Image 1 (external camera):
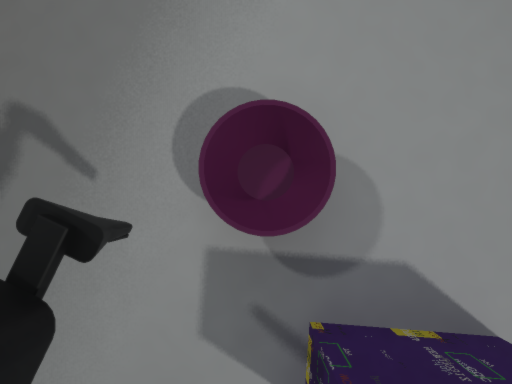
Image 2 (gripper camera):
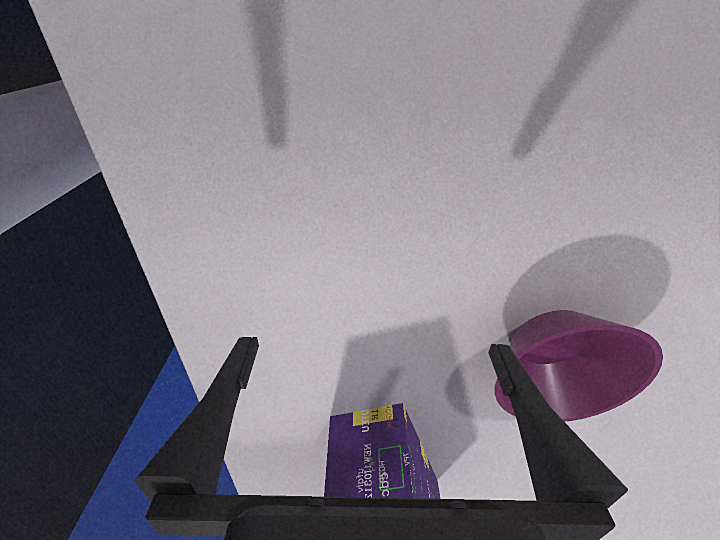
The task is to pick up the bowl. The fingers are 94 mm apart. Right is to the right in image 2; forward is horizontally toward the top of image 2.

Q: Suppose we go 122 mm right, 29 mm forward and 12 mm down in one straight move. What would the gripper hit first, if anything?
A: Nothing
